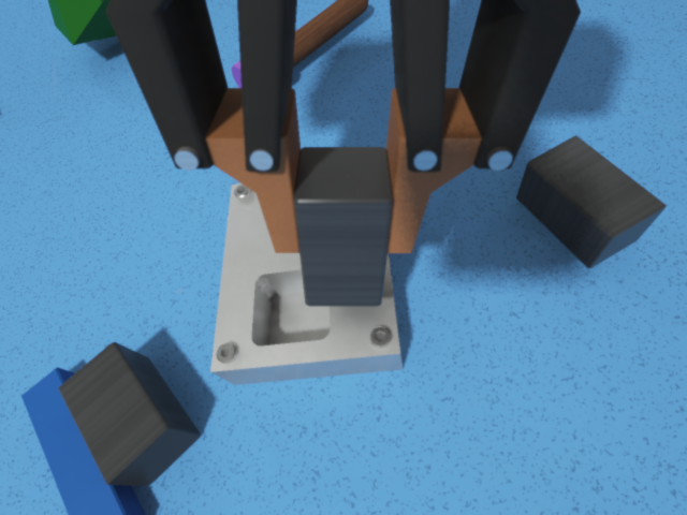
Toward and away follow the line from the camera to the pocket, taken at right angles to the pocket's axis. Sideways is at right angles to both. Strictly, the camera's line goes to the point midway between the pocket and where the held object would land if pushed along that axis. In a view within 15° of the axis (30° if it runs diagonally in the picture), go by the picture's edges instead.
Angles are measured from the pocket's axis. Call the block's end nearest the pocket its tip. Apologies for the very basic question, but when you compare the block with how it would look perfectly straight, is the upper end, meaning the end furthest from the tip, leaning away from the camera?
Yes
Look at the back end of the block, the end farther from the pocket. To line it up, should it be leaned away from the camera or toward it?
Toward it
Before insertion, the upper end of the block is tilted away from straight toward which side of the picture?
Right
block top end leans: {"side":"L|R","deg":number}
{"side":"R","deg":15}
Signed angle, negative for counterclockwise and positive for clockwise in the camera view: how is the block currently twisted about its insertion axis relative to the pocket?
2°
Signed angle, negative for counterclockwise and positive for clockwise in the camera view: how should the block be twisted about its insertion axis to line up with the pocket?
-2°
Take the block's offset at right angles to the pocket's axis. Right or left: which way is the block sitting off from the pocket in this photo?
right
